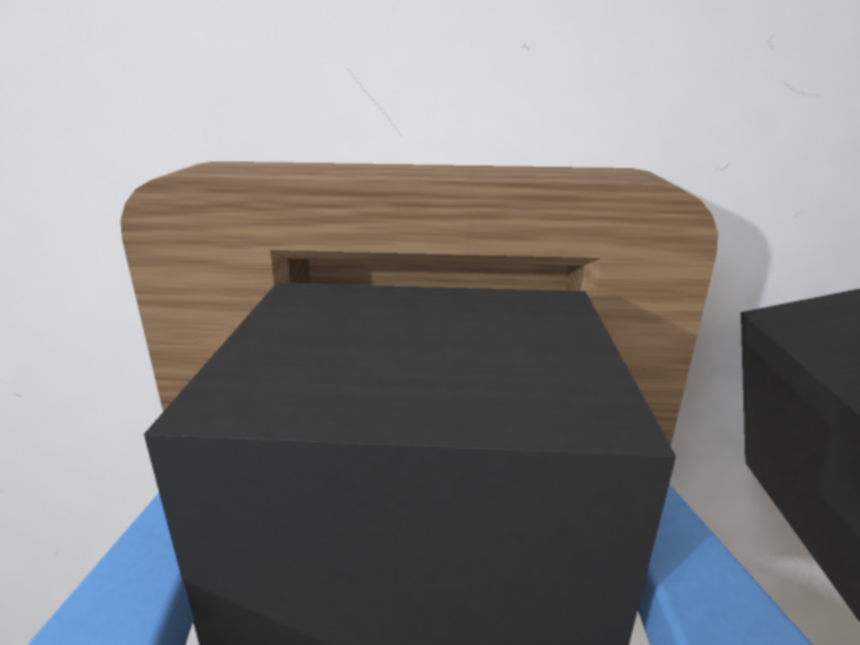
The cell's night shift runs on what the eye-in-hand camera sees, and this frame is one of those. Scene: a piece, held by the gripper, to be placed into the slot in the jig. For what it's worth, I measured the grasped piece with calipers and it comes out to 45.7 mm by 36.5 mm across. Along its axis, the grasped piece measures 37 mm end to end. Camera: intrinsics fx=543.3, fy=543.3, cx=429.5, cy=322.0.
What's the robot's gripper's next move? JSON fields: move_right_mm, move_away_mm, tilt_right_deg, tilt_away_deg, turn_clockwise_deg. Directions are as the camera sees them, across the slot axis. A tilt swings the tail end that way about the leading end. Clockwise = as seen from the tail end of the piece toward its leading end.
{"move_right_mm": 0.3, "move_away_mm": 0.1, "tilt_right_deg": 0, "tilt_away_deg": 0, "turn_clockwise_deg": 0}

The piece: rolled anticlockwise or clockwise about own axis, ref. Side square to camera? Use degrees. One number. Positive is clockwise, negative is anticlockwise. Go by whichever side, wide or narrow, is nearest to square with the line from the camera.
-5
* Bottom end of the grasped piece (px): (428, 391)
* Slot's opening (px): (432, 372)
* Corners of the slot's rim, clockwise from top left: (283, 262), (586, 269), (559, 467), (305, 456)
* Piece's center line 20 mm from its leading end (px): (418, 475)
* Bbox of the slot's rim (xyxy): [283, 262, 586, 467]
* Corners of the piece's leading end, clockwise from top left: (276, 282), (585, 291), (558, 486), (299, 474)
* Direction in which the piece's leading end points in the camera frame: [0.06, -0.42, 0.91]
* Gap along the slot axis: 6.5 mm
